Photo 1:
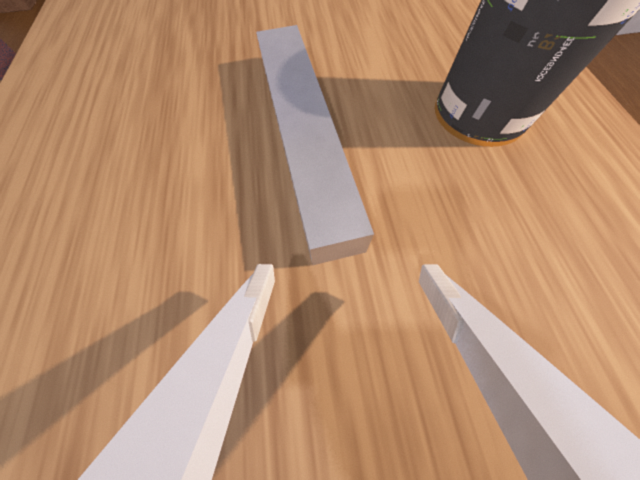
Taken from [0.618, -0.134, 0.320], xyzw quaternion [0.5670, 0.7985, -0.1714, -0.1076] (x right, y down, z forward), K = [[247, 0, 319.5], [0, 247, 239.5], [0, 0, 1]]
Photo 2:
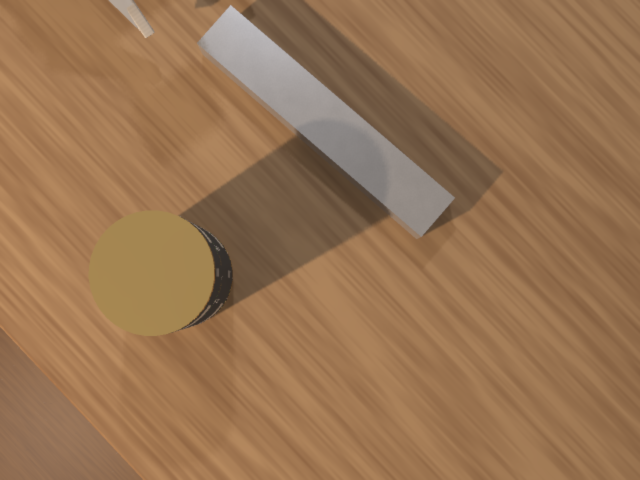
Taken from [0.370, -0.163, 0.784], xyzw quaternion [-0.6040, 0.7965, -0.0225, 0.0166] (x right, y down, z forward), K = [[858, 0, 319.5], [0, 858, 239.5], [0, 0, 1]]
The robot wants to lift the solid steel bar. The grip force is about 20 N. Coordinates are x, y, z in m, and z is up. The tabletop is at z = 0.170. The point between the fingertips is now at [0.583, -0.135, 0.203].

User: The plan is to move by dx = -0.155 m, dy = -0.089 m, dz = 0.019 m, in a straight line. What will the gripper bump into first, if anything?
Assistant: Nothing

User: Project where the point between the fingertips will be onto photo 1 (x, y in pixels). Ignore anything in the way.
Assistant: [291, 22]

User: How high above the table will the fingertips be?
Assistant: 0.052 m

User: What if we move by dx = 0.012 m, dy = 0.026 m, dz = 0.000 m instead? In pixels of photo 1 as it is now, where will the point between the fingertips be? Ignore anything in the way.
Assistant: [394, 316]

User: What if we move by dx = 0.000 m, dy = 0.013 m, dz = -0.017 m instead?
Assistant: [367, 289]

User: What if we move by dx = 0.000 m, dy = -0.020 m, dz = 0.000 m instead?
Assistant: [307, 260]

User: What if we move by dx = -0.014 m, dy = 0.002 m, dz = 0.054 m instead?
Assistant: [380, 185]

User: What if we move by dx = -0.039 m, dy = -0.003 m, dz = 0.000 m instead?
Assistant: [361, 206]

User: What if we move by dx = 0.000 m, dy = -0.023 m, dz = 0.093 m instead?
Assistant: [250, 68]
